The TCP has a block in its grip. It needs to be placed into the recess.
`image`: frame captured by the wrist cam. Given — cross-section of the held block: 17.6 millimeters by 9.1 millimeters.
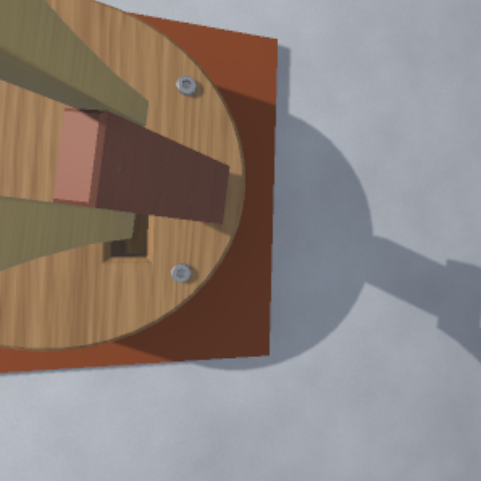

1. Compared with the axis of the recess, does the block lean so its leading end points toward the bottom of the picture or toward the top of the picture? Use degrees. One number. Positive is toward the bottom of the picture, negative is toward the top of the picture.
2
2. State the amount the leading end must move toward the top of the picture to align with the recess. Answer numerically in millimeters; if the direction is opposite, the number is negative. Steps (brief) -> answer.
Leading end at (213, 194), recess at (129, 226)
Gap along the axis ≈ 3.3 mm
Pushed straight in, it lands at (213, 195)
Its miss has a component of 32.9 px toward the top of the picture
Scale that way ≈ 3.3 px/mm
Offset = 32.9 / 3.3 = 10.0 mm
So: -10.0
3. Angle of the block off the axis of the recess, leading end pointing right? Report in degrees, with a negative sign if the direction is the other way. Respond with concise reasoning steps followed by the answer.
Leading end at (213, 194)
50 mm back along its center line: (85, 158)
If it were straight, that would be at (223, 168)
The difference has a component of 141.4 px left
At about 5.83 px/mm, that's 141.4 / 5.83 = 24.3 mm
Its back end leans asin(24.3 / 50) = 29° that way, so its leading end points right
So: 29
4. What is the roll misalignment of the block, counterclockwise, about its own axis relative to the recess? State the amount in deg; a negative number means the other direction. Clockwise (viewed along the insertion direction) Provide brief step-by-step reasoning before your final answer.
Across its leading end, its midline runs from (210, 220) to (216, 168)
Matched to the recess, that would run from (212, 220) to (214, 168)
So it's rolled about 6° clockwise
So: -6
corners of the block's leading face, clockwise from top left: (205, 167), (228, 169), (221, 221), (199, 218)
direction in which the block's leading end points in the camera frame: [0.19, 0.03, 0.98]
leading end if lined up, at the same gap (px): (127, 226)
